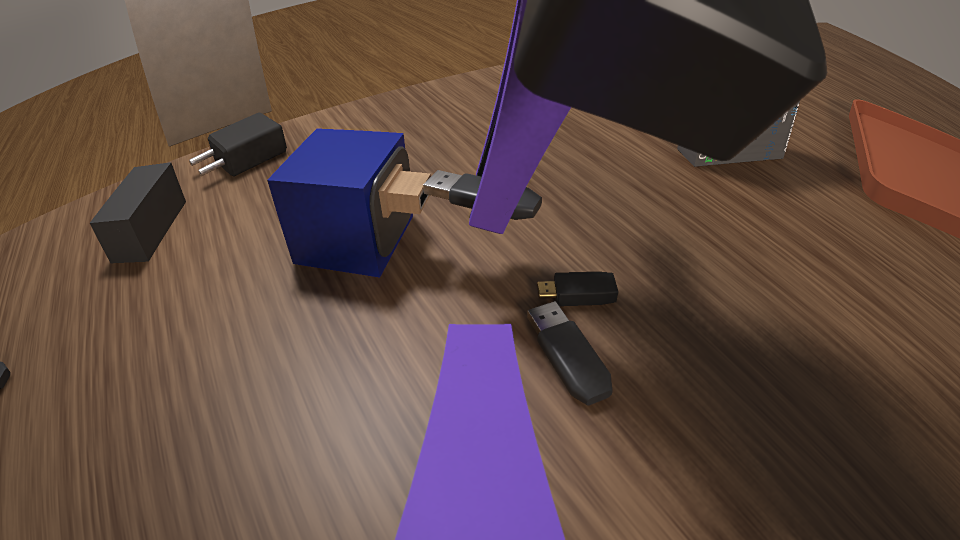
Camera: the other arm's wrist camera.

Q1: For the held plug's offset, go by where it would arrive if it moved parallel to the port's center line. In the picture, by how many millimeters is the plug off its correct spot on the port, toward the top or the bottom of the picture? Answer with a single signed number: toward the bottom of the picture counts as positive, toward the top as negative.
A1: -5.0 mm
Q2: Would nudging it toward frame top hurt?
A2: Yes
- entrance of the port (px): (425, 193)
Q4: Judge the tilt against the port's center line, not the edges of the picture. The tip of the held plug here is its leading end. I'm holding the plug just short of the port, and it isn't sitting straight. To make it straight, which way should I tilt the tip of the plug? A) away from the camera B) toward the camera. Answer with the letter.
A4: B
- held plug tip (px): (430, 181)
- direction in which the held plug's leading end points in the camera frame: [-0.91, -0.27, 0.33]
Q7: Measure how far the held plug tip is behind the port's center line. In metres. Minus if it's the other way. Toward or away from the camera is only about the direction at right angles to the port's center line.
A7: -0.0019
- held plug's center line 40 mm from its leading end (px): (525, 204)
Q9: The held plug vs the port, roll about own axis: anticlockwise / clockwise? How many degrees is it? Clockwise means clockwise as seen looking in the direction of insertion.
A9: 0°
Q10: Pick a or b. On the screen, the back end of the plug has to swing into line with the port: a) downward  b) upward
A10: b
